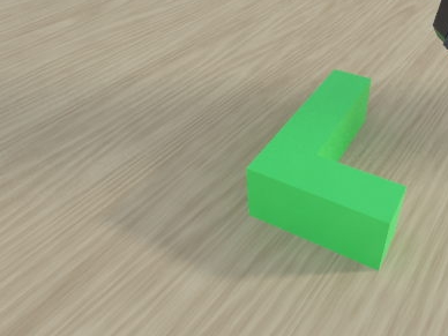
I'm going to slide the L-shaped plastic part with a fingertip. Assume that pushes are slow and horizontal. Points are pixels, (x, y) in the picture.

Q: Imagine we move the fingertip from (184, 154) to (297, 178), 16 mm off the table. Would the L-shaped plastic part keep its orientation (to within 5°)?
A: No
